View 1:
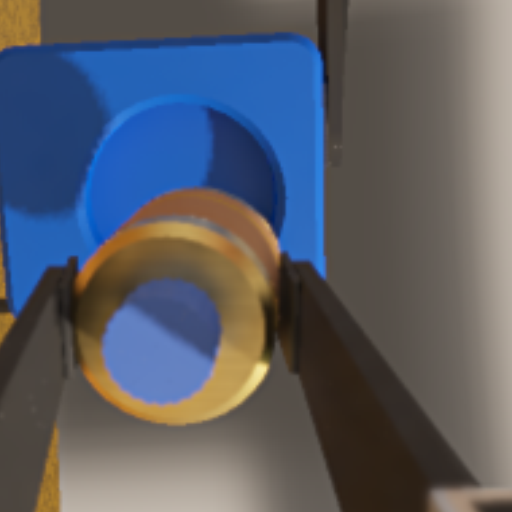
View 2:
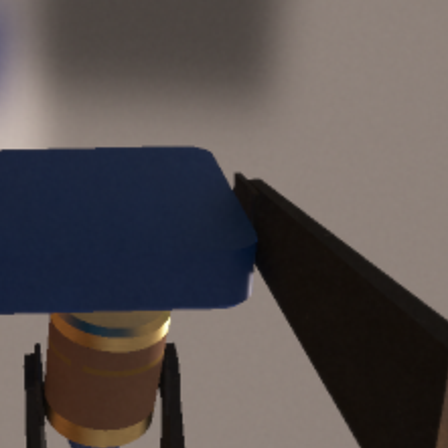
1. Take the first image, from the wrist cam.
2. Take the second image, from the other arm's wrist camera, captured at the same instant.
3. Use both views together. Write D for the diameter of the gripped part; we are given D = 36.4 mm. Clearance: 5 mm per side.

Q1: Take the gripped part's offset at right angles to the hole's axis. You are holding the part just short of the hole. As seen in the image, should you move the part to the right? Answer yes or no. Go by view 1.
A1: No
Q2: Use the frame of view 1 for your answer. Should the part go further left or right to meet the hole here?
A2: left
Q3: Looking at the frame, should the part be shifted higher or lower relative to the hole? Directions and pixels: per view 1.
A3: Higher
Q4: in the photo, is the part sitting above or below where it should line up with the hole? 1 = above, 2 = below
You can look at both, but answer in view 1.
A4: 2
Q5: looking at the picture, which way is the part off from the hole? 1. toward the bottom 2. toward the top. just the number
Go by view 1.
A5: 1
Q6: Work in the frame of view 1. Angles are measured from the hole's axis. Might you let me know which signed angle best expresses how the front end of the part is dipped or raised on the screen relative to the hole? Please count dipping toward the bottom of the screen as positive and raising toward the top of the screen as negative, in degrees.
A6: -2°
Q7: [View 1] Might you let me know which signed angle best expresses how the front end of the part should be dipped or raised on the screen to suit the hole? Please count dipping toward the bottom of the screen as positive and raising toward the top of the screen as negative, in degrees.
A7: +2°
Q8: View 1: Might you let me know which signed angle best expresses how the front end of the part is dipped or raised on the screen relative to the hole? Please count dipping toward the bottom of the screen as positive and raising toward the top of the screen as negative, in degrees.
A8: -2°
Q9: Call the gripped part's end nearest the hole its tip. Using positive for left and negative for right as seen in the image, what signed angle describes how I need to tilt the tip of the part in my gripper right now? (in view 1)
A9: 6°
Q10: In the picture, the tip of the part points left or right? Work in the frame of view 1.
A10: right
